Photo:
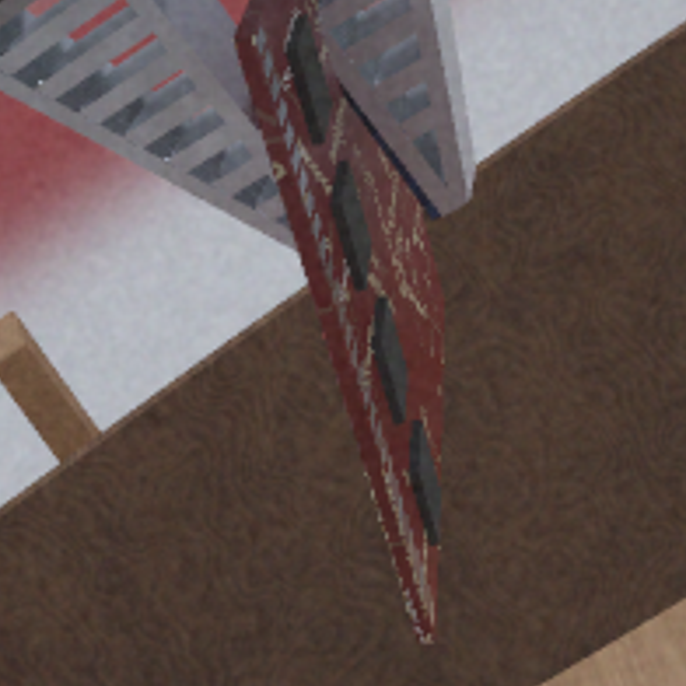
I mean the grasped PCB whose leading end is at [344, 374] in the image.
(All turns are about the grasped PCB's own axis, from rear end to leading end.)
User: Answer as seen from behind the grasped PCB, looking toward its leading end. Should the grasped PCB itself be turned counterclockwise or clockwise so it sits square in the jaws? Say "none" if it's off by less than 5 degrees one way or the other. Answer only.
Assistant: clockwise
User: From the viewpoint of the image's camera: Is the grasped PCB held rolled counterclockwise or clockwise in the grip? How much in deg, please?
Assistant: clockwise, 20 degrees
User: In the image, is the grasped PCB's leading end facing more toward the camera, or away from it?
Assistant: toward
